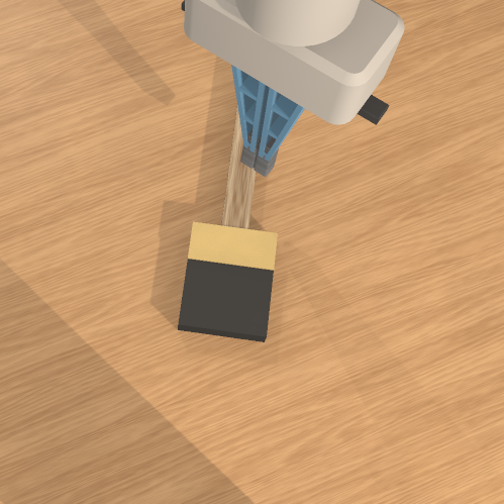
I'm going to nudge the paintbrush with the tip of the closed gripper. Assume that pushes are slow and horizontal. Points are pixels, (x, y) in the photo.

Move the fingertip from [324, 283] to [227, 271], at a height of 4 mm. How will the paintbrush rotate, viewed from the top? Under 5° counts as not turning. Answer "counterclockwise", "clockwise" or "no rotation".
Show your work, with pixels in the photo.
In the photo, it goes mostly left.
The center of mass is at [234, 228].
The push's line passes below the center of mass.
Pushing left, below the center of mass, turns it clockwise.
Answer: clockwise
